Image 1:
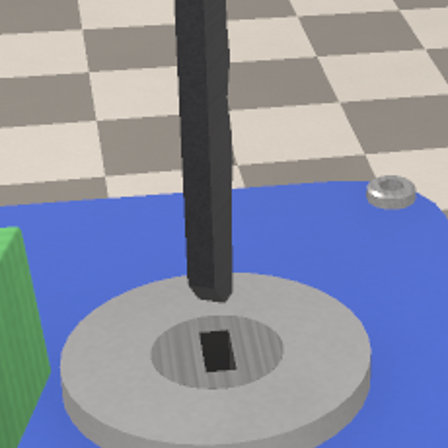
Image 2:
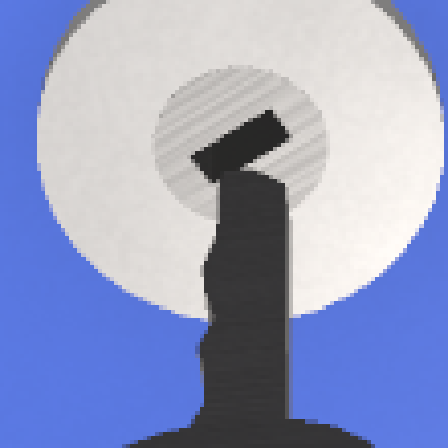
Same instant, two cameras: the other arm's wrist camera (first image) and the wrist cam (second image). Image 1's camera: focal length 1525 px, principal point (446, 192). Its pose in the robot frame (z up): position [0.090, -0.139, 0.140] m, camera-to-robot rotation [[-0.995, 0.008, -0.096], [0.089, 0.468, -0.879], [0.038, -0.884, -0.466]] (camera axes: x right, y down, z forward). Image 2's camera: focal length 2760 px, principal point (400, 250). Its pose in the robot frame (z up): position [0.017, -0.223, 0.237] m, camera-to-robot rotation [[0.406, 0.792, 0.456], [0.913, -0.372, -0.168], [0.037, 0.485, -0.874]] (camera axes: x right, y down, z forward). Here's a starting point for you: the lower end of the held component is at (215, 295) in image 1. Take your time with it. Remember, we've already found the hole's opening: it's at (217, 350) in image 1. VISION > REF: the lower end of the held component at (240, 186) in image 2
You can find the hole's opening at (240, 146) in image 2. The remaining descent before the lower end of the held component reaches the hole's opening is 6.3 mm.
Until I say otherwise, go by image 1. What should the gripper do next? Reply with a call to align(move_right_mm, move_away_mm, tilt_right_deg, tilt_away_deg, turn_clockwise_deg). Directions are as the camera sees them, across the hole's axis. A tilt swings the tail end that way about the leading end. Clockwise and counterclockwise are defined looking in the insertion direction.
align(0.0, 0.1, 0, 0, -27)
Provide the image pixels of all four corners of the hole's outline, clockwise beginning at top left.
(198, 332), (228, 329), (236, 369), (205, 373)
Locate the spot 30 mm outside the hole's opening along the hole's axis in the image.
(206, 67)
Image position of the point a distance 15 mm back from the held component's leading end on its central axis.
(210, 155)
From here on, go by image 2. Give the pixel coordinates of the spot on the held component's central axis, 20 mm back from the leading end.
(235, 329)
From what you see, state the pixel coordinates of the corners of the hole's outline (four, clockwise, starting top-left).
(189, 155), (270, 107), (292, 137), (211, 185)
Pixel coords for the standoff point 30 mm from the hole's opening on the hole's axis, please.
(234, 359)
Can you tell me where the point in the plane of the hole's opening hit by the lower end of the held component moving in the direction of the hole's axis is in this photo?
(241, 146)
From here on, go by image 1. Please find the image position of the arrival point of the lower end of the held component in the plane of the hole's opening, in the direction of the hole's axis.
(217, 351)
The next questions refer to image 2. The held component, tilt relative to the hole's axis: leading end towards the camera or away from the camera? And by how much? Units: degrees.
0 degrees
